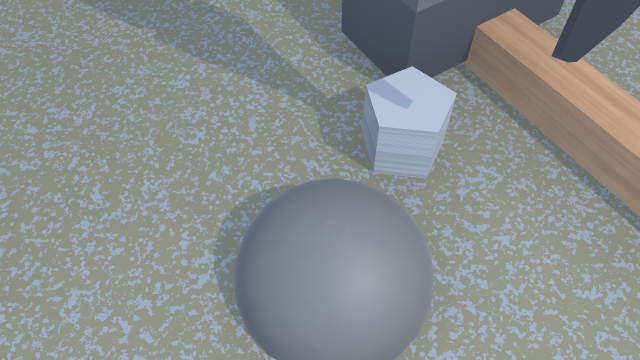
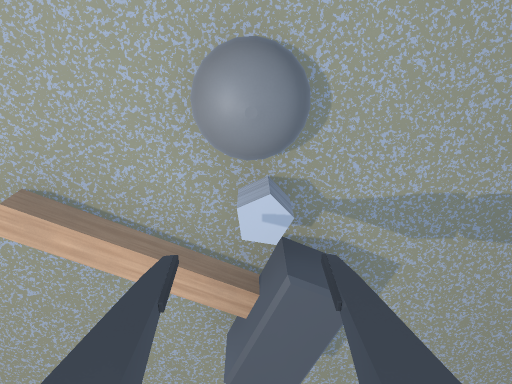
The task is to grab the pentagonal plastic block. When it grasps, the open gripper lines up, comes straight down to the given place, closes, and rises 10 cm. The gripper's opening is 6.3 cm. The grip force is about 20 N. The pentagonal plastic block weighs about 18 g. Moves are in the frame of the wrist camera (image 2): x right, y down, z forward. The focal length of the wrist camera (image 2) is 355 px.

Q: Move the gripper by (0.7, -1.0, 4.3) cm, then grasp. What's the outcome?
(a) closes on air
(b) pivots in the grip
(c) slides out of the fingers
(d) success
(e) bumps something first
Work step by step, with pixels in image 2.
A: Open fingertips: (207, 226) and (319, 226)
Their height above the table: 3.2 cm
Way in: clear.
Between the pads: nothing. They close 0.4 cm short of it.
Answer: a
